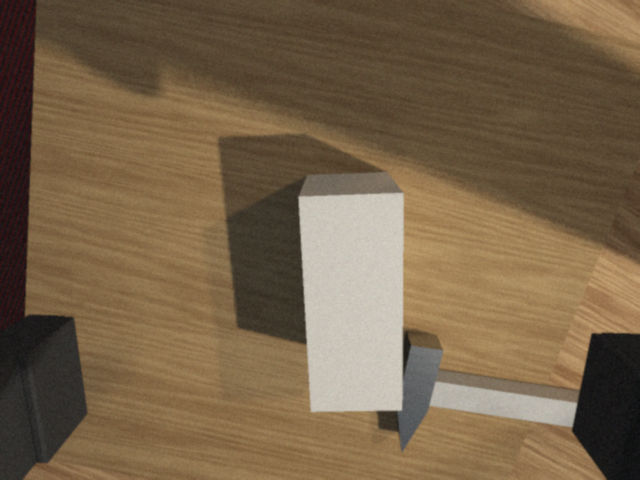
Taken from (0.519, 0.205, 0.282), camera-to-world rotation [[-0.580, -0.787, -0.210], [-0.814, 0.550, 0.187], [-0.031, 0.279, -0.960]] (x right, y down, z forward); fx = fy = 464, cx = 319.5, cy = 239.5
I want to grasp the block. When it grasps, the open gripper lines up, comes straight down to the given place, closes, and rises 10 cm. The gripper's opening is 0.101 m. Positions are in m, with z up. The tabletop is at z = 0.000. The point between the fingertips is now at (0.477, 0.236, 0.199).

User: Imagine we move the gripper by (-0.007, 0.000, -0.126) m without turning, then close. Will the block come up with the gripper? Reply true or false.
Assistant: false

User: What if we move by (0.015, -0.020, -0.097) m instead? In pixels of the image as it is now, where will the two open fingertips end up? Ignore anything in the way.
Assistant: (222, 178) and (482, 184)
